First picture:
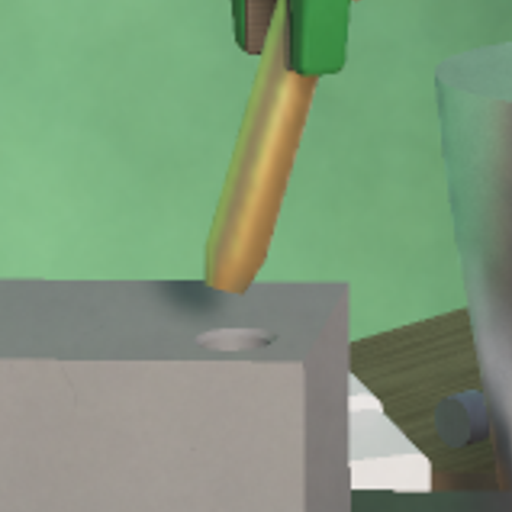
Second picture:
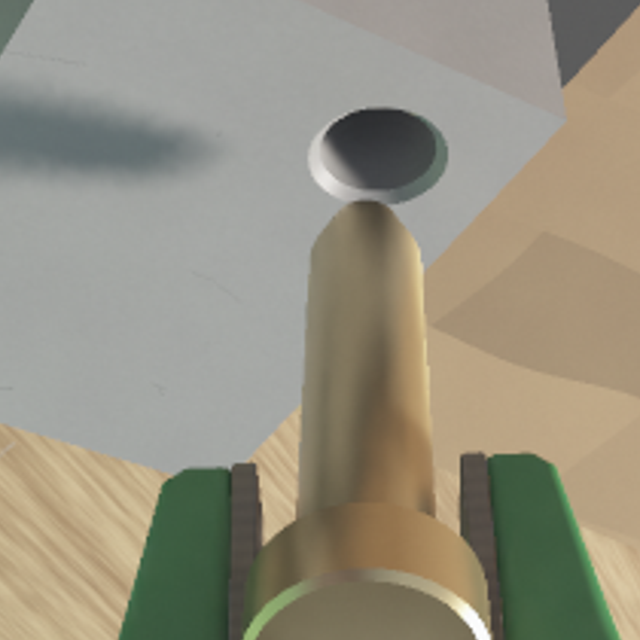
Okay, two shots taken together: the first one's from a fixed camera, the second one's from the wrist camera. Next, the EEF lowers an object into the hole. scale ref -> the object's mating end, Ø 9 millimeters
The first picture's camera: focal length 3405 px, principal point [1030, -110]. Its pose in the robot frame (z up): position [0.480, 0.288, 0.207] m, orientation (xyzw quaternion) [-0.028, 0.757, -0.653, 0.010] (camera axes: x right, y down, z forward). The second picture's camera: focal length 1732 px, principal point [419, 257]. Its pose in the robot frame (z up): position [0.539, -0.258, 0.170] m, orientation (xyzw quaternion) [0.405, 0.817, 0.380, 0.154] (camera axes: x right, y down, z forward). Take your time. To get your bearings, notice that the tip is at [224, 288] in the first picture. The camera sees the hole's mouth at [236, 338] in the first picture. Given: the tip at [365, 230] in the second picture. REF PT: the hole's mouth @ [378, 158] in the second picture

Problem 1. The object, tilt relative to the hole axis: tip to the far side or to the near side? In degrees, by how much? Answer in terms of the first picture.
near side, 9°
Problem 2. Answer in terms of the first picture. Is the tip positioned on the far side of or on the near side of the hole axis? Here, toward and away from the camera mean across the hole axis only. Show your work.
The first picture: tip at [224, 288], hole at [236, 338]
The second picture: tip at [365, 230], hole at [378, 158]
Let g be the gap along the axis, d the offset away from the first picture's camera, and s the offset to the right in the first picture
s ≈ -1.5 mm
In the first picture it looks 7.4 mm out along the axis: 0.96 g + 0.27 d = 7.4
In the second picture it looks -1.5 mm across the axis (right is positive): -0.92 d + 0.4 s = -1.5
Solving: g = 7.4 mm, d = 1.0 mm
So: far side
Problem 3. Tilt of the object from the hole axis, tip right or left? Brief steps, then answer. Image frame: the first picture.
Tip at [224, 288]
30 mm back along its center line: [282, 91]
If it were straight, that would be at [222, 88]
The difference has a component of 60.8 px right
At about 7.01 px/mm, that's 60.8 / 7.01 = 8.7 mm
Its back end leans asin(8.7 / 30) = 17° that way, so its tip points left
So: left
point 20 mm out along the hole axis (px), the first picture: [234, 206]
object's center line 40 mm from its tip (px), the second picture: [366, 534]
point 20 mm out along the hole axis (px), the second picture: [389, 339]
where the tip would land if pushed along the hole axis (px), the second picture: [362, 167]
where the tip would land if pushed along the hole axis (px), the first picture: [225, 337]
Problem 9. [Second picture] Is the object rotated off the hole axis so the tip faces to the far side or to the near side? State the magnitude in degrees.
far side, 19°
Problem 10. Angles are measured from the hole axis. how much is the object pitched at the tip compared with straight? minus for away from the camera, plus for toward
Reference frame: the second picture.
-19°
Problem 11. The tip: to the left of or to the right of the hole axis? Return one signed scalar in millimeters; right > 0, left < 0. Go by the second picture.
-1.5
